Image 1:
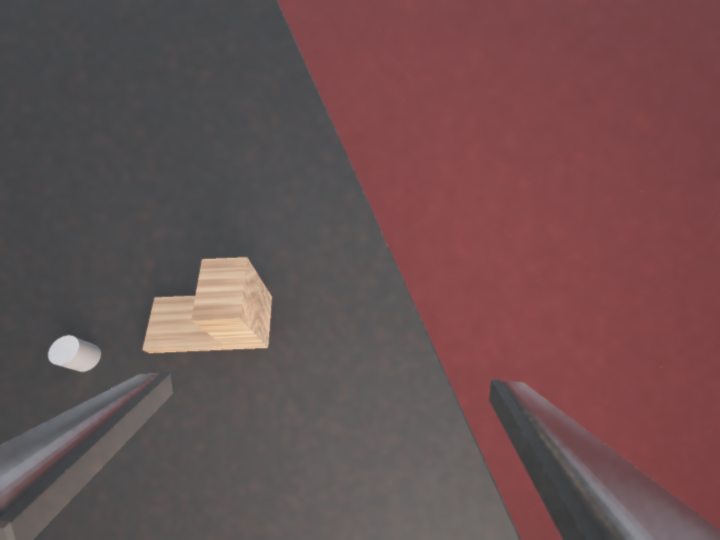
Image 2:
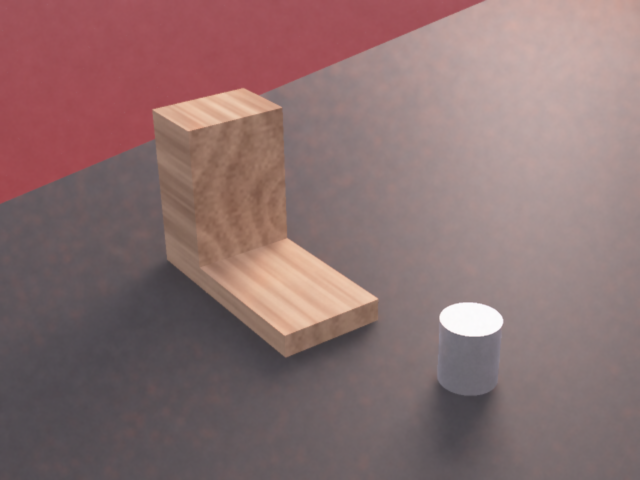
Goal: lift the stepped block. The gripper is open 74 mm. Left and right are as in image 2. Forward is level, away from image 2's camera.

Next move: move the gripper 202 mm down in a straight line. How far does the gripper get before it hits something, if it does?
All the way
